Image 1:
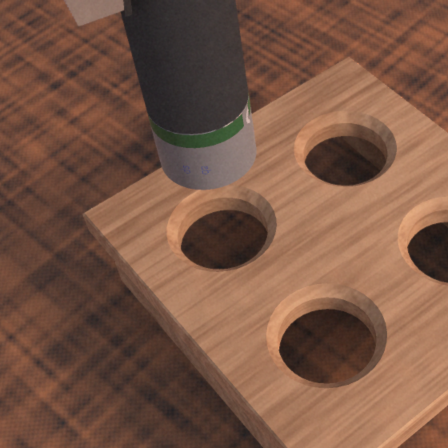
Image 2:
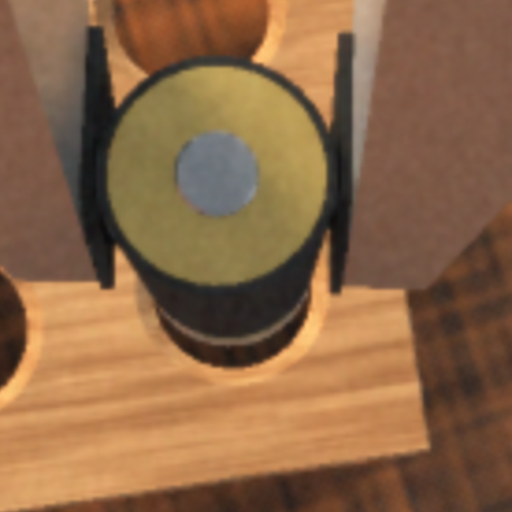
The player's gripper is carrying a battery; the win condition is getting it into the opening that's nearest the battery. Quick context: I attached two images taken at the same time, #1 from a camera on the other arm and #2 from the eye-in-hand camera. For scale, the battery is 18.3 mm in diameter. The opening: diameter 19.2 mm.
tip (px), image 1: [208, 155]
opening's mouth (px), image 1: [221, 226]
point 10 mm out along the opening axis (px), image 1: [215, 196]
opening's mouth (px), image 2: [232, 287]
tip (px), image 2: [229, 261]
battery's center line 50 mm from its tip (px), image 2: [220, 201]
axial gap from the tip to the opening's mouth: 22 mm
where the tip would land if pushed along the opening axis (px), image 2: [231, 286]
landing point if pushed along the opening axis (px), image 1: [222, 226]

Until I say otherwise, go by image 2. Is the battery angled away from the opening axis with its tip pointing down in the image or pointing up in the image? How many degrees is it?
up, 2.1°

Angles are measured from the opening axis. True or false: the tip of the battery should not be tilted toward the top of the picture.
True
